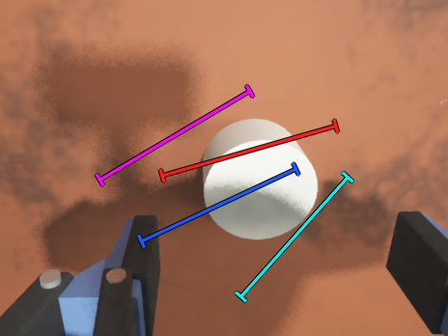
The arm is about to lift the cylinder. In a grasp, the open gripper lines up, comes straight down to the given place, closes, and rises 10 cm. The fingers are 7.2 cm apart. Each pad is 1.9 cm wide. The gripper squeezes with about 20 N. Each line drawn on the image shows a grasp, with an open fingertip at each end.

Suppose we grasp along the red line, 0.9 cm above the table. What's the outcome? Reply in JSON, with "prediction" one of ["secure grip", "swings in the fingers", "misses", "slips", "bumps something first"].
{"prediction": "secure grip"}
